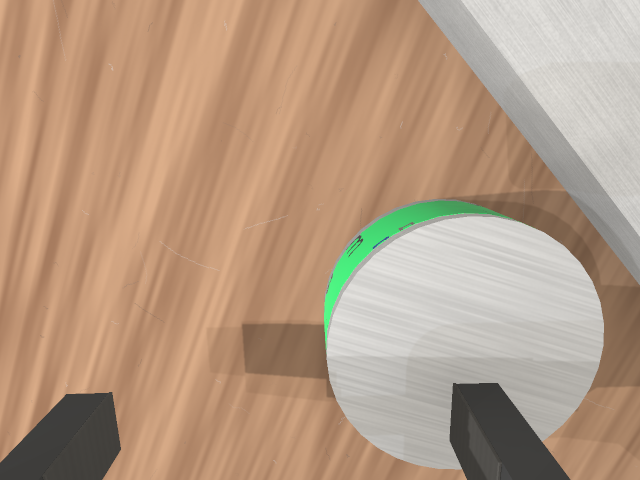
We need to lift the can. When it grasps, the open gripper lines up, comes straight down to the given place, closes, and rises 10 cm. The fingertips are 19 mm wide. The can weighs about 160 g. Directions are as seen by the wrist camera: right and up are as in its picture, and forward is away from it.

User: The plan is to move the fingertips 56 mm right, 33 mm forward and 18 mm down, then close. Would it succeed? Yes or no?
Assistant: No

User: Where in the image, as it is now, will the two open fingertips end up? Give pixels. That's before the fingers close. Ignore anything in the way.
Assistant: (315, 430) and (575, 423)

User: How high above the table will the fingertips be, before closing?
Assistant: 20 mm

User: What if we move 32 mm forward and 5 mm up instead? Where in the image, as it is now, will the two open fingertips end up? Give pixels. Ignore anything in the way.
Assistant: (160, 368) and (423, 361)

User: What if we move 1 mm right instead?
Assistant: (121, 422) and (455, 413)
